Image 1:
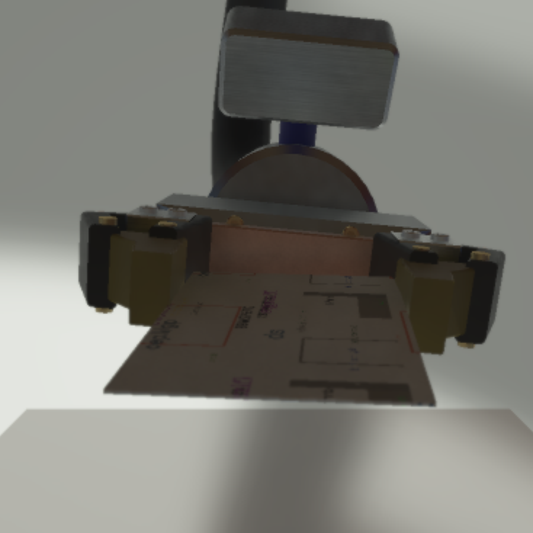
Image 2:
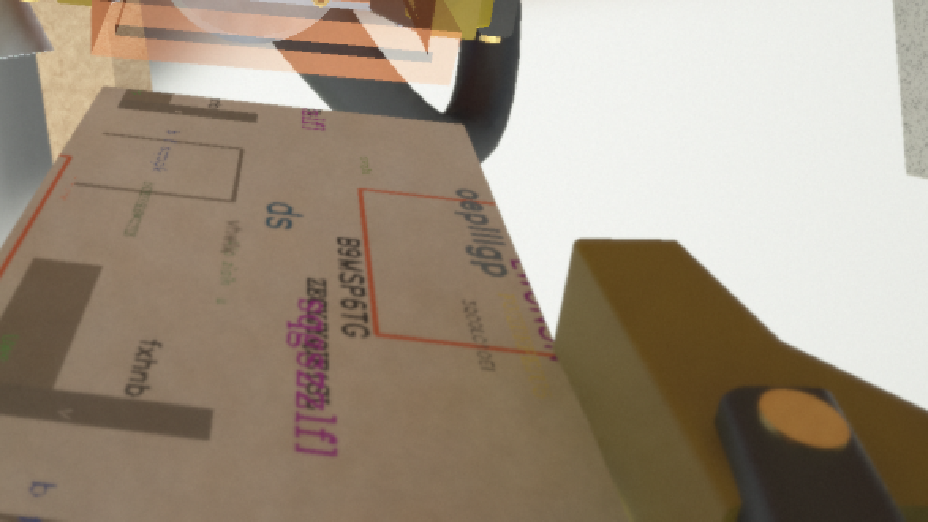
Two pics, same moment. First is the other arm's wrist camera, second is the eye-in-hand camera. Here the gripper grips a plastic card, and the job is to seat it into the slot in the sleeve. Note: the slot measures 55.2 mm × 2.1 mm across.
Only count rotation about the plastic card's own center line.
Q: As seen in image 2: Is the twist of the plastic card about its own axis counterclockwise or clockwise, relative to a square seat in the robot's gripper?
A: clockwise
